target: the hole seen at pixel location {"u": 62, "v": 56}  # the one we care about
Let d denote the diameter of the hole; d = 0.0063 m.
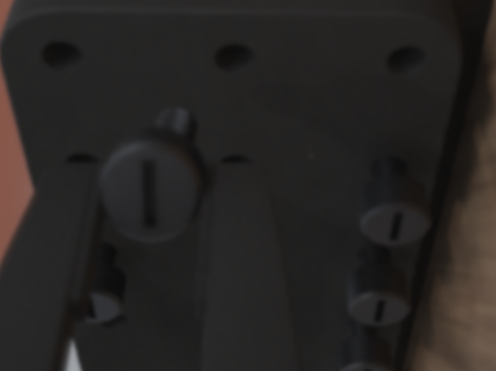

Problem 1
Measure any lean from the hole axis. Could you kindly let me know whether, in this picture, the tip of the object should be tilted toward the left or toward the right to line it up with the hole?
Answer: The tip should be tilted toward the left.
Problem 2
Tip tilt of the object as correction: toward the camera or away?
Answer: As correction, the tip should be tilted 32° toward the camera.
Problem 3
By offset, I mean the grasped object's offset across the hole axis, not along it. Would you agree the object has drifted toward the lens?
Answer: Yes
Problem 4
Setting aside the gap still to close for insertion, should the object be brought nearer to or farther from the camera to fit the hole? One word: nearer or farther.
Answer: farther
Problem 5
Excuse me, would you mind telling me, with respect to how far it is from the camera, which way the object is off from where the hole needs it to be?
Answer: Too near the camera
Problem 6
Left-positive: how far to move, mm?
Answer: 17.9 mm
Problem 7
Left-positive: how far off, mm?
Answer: -17.9 mm
